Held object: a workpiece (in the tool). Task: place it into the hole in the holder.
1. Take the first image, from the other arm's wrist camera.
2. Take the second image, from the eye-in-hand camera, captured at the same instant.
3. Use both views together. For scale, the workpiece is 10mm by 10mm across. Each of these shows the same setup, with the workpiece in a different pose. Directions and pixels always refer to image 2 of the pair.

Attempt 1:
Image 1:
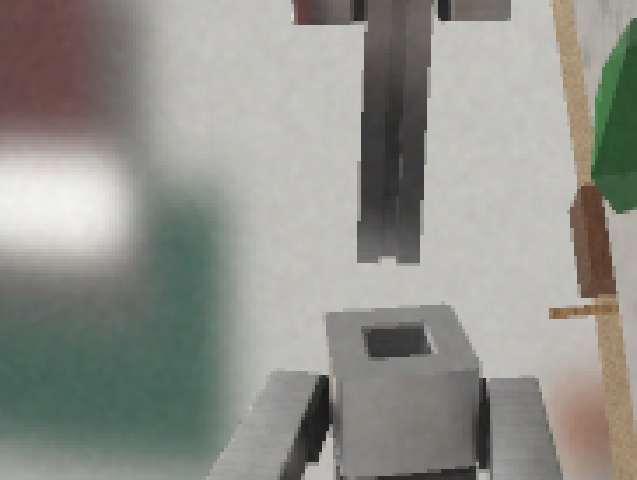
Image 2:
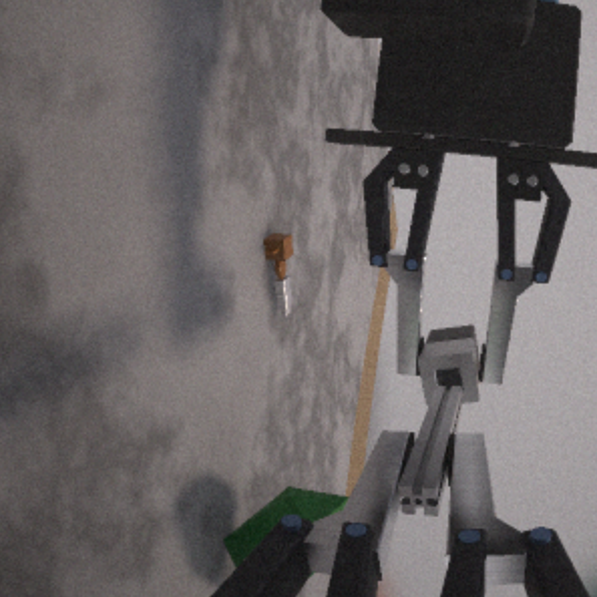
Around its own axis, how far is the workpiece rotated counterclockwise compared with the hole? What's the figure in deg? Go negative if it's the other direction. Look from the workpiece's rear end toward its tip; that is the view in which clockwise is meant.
-7
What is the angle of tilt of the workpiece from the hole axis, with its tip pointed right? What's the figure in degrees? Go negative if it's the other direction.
3
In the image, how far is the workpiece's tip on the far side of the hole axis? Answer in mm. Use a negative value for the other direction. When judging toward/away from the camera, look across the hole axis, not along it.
0
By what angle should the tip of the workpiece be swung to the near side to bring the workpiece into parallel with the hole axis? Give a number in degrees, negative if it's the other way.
-1

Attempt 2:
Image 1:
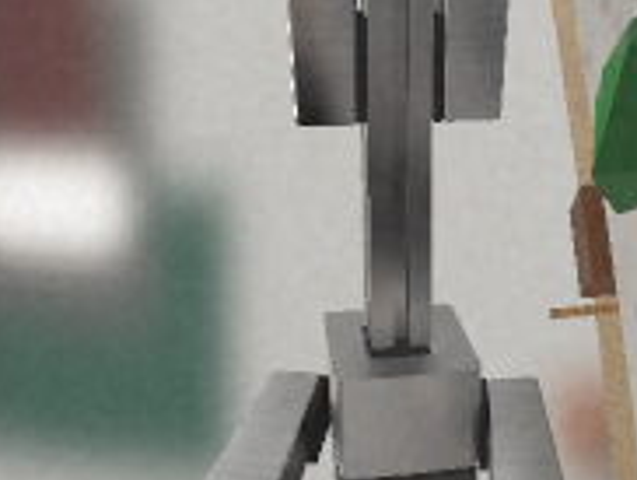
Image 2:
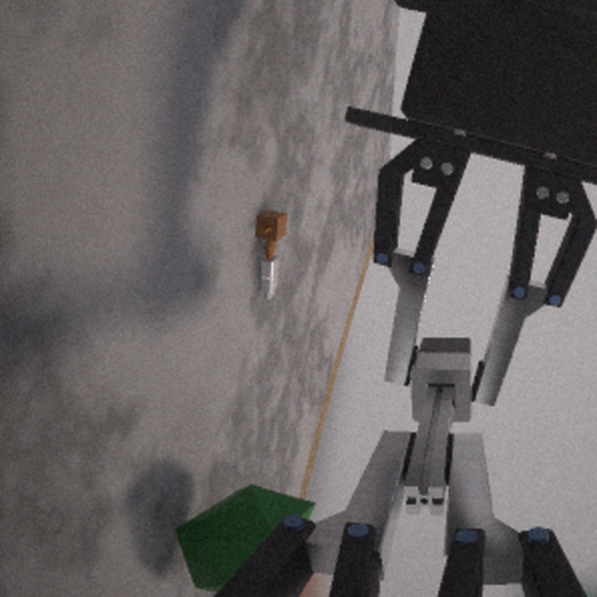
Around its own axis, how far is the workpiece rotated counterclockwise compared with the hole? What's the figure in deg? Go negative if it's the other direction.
0
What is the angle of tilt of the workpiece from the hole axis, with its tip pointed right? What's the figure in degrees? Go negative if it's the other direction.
0
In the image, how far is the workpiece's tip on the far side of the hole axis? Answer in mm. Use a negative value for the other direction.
0
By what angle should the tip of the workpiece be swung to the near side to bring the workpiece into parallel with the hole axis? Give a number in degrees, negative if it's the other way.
0

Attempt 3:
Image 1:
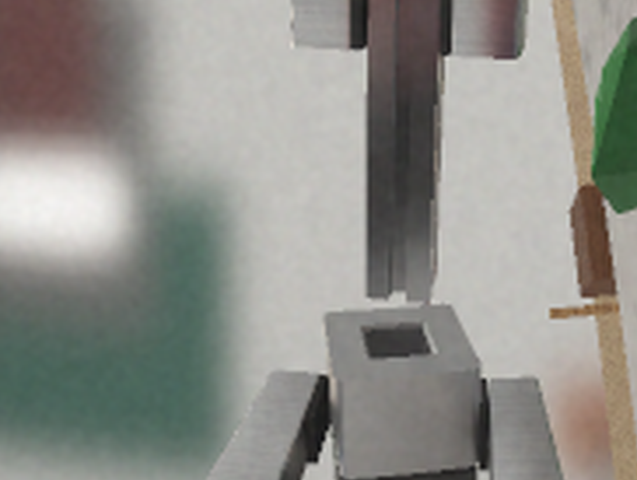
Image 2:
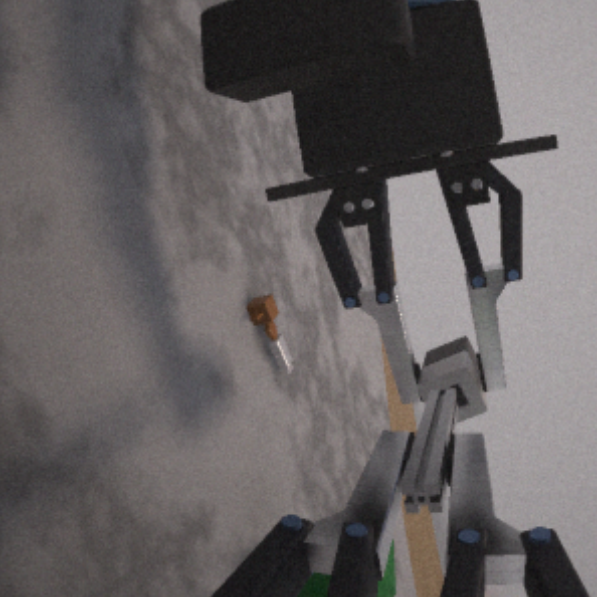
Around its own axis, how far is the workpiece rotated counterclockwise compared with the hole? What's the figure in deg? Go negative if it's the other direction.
-18
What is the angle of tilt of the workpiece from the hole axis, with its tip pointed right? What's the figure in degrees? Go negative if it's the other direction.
2
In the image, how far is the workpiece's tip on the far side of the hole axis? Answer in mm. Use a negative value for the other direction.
-6
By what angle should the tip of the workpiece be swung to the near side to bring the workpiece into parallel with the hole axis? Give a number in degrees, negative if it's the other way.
2
